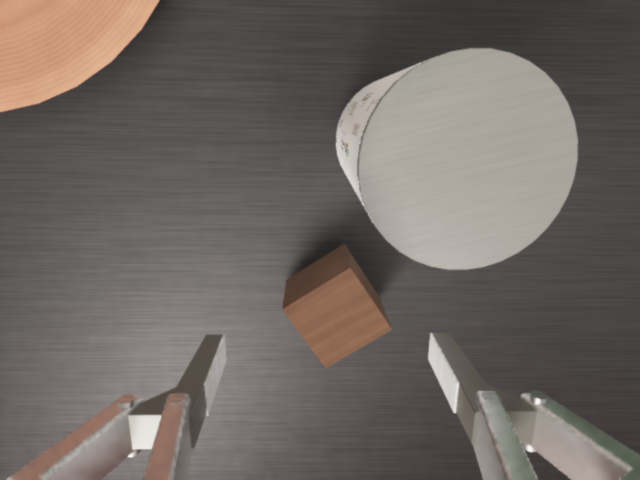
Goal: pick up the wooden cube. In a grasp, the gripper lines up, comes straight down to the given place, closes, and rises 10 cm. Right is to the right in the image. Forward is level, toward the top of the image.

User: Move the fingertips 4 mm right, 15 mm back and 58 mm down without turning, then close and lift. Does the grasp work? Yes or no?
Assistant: Yes

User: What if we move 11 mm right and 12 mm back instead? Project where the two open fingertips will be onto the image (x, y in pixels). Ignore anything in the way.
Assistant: (255, 374) and (454, 372)

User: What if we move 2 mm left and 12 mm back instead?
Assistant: (222, 372) and (422, 371)
